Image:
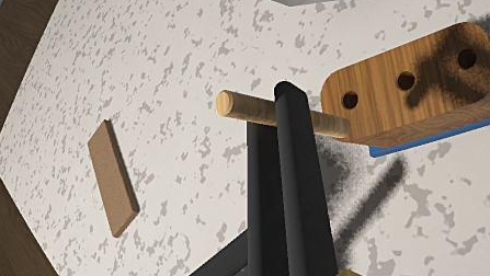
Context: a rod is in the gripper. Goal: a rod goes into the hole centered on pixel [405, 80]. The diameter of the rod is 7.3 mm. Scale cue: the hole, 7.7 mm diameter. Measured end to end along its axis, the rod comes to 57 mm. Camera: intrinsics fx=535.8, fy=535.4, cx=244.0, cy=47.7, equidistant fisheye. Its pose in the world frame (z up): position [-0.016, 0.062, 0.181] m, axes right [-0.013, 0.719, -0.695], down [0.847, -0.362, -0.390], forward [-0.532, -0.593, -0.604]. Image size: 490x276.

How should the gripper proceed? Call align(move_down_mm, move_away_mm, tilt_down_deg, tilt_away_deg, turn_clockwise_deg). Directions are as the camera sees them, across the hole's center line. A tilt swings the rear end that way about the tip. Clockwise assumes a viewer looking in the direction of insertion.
align(-23.0, -1.2, 0, -2, 0)
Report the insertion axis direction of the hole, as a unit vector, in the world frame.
[-0.19, 0.01, -0.98]
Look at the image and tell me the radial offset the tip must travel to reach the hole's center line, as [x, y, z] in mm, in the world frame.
[-18.6, 13.1, 3.8]
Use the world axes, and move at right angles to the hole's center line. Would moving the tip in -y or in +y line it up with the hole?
+y
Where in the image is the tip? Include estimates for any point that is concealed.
x=343, y=127
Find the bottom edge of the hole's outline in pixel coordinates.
x=402, y=89
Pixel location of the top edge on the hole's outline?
x=407, y=71
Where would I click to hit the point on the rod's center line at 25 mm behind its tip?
x=297, y=118
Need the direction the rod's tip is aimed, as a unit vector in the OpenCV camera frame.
[0.71, 0.23, 0.66]
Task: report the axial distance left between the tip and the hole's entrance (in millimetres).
32.0
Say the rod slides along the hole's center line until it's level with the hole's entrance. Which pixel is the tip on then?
x=387, y=135
